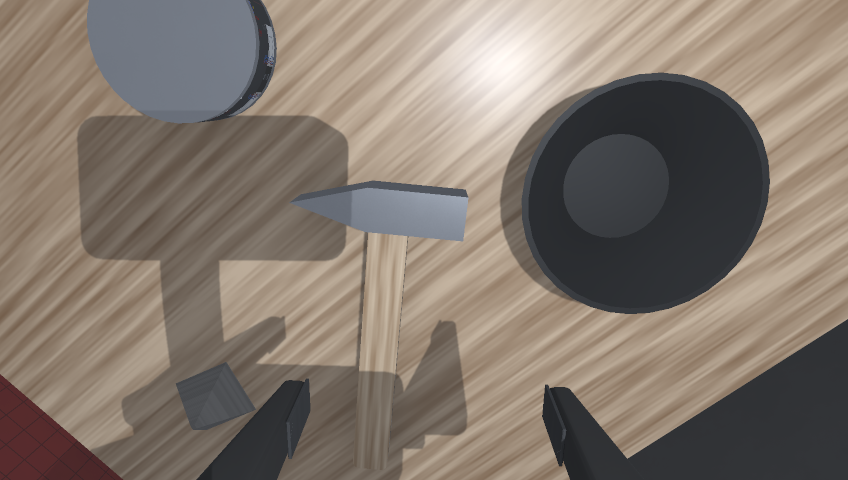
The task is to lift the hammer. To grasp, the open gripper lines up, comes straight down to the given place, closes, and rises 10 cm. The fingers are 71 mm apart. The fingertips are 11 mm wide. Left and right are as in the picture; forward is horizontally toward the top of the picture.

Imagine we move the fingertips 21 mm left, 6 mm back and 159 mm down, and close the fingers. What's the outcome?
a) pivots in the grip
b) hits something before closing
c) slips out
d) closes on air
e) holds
e
